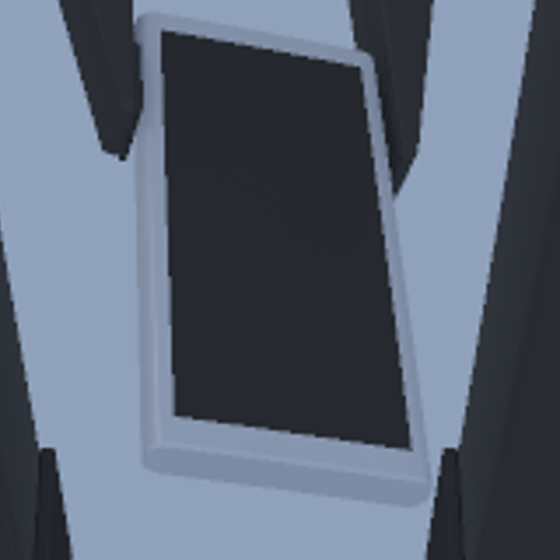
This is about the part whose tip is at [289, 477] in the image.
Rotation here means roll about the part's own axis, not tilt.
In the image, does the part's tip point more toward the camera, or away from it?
toward
